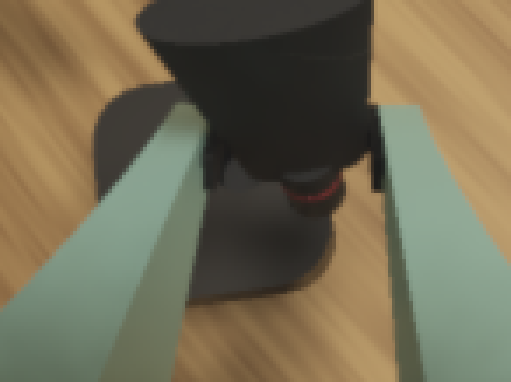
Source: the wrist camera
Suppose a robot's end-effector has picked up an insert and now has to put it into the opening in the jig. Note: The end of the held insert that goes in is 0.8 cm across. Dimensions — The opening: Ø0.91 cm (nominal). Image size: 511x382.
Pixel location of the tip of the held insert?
[316, 191]
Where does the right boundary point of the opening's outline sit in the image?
[268, 165]
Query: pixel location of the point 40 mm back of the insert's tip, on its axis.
[267, 44]
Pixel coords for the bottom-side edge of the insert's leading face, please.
[315, 219]
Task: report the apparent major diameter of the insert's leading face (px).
60 px
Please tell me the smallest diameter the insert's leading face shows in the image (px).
55 px
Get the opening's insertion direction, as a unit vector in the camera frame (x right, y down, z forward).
[0.02, 0.39, 0.92]
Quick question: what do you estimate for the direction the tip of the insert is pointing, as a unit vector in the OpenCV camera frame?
[0.08, 0.54, 0.84]
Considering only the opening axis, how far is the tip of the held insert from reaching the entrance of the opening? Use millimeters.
Unclear when looking along the axis: about 19 to 35 mm. A look from the side would help.
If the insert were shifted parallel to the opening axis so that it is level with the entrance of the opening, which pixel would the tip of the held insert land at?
[327, 218]
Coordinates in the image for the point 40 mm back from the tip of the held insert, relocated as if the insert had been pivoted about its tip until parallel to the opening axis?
[287, 111]
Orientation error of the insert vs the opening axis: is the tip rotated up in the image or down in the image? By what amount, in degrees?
Down, 10 degrees
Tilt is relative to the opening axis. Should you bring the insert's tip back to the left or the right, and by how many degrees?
The left, 3°
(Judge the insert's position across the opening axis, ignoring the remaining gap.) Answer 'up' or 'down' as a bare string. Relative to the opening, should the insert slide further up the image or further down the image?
up
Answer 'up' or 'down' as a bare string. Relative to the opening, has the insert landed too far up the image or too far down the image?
down
